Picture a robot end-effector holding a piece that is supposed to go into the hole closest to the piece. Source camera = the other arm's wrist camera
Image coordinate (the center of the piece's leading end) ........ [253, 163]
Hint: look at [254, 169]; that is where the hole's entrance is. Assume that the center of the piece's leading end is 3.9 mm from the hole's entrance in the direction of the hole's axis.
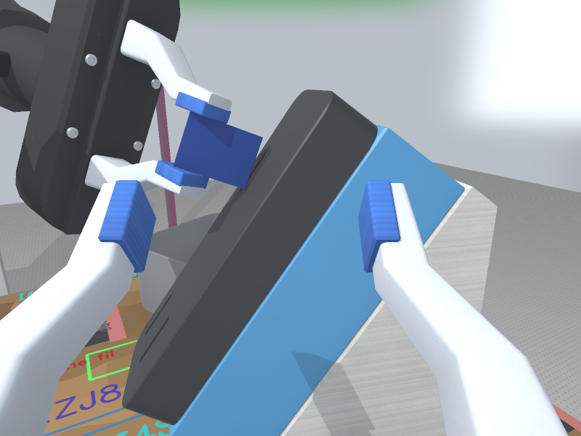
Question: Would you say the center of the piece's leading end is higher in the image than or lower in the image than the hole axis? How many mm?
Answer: higher, 2.3 mm
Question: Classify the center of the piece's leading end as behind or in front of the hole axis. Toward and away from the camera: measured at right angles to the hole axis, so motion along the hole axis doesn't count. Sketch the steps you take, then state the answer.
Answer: Leading end at [253, 163], hole at [254, 169]
Gap along the axis ≈ 3.9 mm
Pushed straight in, it lands at [260, 168]
Its miss has a component of 4.7 px toward the viewer
Scale that way ≈ 0.48 px/mm
Offset = 4.7 / 0.48 = 9.8 mm
Answer: in front
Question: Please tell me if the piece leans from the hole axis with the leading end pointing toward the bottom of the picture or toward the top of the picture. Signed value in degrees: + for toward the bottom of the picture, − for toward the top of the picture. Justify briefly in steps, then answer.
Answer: Leading end at [253, 163]
30 mm back along its center line: [186, 140]
If it were straight, that would be at [193, 124]
The difference has a component of 17.4 px toward the bottom of the picture
At about 2.4 px/mm, that's 17.4 / 2.4 = 7.2 mm
Its back end leans asin(7.2 / 30) = 14° that way, so its leading end points toward the top of the picture
Answer: -14
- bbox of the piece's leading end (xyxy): [244, 137, 263, 189]
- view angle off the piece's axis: 80 deg
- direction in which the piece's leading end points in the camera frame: [0.91, 0.28, 0.30]
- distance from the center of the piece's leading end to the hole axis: 9.9 mm
